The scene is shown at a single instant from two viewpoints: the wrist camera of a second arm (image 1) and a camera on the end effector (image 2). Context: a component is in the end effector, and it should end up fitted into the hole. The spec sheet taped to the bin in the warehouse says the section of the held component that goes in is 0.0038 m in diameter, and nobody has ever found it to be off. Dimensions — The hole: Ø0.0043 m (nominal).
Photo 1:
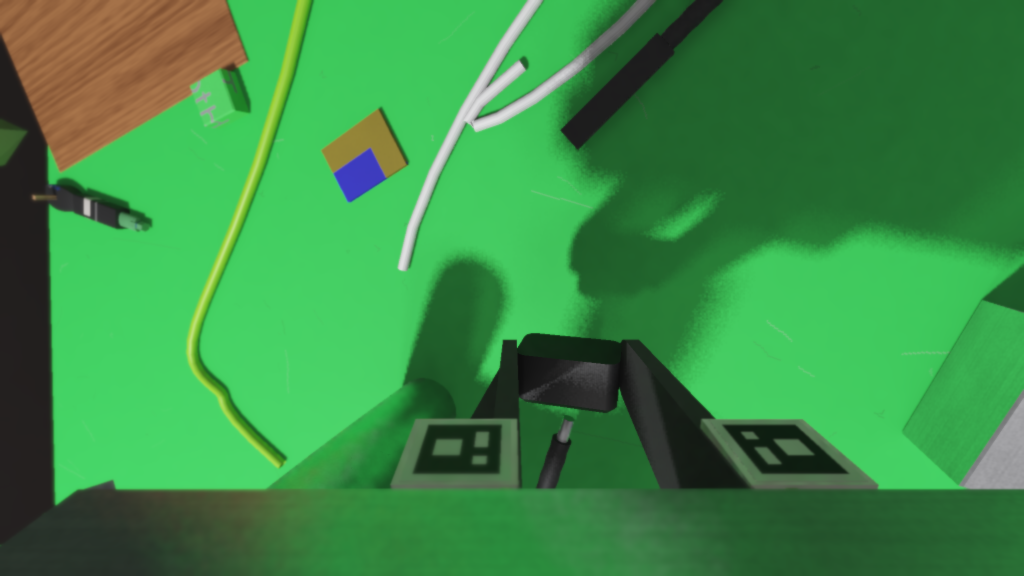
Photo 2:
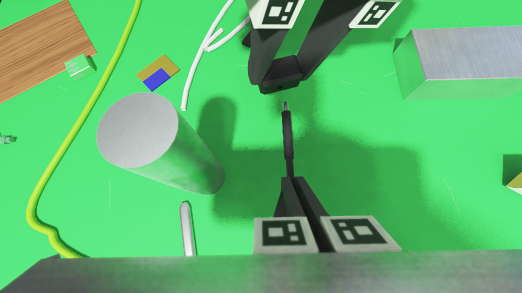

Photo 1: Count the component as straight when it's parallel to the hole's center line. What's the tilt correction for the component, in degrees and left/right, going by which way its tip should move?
15° left

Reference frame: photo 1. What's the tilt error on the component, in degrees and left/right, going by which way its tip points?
15° right

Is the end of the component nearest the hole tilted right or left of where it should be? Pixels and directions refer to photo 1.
right

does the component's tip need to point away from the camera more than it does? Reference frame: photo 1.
no

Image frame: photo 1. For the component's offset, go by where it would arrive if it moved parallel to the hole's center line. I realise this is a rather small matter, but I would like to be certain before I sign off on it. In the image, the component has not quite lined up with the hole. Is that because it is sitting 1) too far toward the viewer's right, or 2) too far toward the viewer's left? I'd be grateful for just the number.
1

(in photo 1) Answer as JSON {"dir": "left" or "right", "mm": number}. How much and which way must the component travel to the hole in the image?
{"dir": "left", "mm": 1}

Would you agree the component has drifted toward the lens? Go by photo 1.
No

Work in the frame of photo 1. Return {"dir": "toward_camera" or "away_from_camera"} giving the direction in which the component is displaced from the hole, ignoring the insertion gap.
{"dir": "away_from_camera"}
